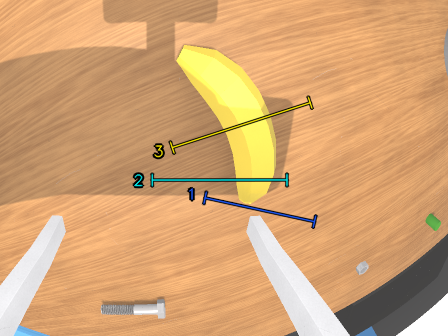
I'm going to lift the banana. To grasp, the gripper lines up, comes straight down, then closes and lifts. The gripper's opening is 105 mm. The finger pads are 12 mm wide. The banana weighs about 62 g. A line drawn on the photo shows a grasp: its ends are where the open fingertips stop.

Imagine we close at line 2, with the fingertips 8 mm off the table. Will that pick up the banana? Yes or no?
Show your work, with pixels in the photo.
Open fingertips: (152, 180) and (286, 179)
Way in: clear.
The fingers overlap it by 18 mm from their tips.
Width at the pads: 28 mm
Once gripped, the pads press on it about 10° from head-on.
Weight: about 62 g
Center of mass: (242, 127), 45 mm horizontally from the middle of where it's gripped
The pads can hold that.
Answer: Yes
